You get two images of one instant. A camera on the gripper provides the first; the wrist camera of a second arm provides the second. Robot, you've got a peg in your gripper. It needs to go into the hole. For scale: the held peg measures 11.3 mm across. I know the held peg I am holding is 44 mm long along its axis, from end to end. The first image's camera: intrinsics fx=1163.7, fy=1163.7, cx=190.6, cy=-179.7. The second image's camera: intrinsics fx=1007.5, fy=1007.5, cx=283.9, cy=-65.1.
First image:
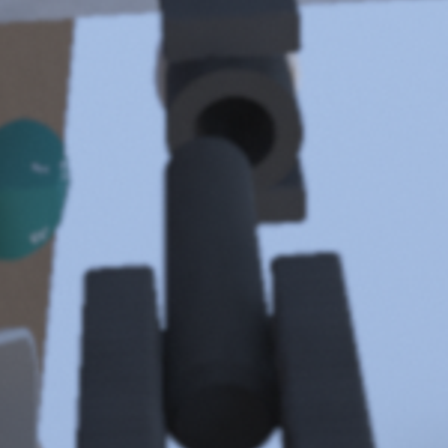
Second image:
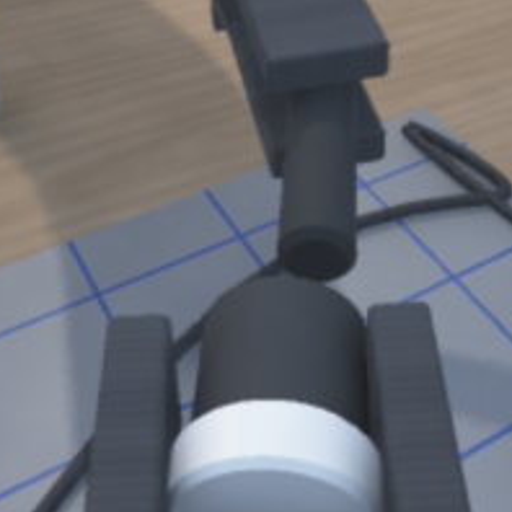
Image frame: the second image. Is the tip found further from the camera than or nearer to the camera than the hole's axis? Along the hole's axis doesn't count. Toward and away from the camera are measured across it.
further
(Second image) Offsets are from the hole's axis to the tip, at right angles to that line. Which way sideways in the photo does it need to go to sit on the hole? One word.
left
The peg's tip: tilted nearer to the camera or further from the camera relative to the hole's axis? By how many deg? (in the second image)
0°
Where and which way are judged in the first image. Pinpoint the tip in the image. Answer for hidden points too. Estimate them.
(206, 171)
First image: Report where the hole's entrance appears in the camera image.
(234, 134)
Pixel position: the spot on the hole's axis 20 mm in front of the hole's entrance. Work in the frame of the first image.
(243, 214)
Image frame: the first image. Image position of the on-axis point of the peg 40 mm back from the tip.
(220, 395)
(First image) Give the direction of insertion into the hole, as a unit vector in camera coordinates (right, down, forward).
[-0.02, -0.24, 0.97]
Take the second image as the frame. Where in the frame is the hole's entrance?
(285, 332)
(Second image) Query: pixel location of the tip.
(316, 262)
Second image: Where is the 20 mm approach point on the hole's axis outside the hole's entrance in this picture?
(294, 211)
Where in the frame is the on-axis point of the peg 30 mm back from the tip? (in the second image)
(322, 117)
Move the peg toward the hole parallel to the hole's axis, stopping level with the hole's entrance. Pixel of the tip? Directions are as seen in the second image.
(312, 355)
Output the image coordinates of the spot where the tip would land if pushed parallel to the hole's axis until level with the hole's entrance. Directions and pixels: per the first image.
(202, 115)
